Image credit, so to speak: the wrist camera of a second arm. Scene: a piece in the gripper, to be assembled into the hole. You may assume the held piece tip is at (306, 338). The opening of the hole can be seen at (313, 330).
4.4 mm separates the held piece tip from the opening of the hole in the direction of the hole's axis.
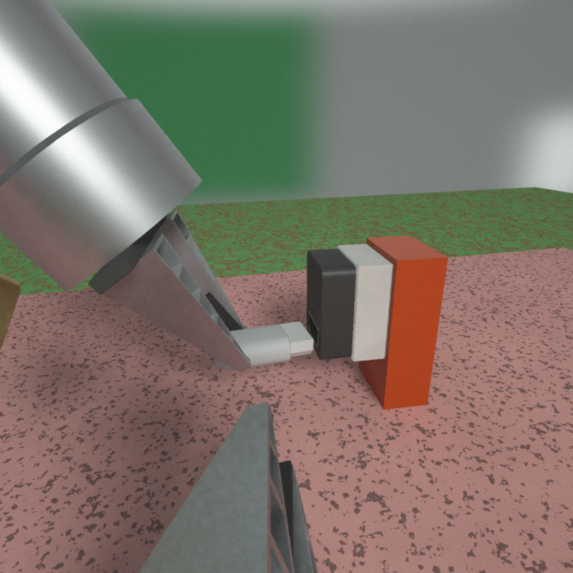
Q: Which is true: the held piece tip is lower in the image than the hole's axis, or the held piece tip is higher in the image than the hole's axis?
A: Lower

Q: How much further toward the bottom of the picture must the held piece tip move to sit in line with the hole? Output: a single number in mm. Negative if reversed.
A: -4.2

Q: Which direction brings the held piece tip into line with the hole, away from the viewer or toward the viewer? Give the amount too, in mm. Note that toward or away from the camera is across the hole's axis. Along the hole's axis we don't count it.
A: Can't tell exactly from this view: probably between 6.0 mm toward and 7.0 mm away. A closer look or another angle would help.

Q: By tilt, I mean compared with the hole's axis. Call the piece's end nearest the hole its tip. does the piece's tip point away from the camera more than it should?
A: yes

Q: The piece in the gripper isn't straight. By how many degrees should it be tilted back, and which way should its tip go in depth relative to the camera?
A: 7°, tip toward the camera

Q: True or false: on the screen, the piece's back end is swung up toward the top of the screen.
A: False

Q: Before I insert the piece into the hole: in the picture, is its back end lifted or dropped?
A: Dropped

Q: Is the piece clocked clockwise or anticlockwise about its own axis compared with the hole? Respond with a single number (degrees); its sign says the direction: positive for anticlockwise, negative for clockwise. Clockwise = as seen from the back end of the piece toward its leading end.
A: 0
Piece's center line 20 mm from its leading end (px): (273, 343)
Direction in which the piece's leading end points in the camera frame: [0.96, -0.11, 0.27]
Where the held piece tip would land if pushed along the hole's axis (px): (313, 337)
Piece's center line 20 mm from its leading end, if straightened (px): (272, 341)
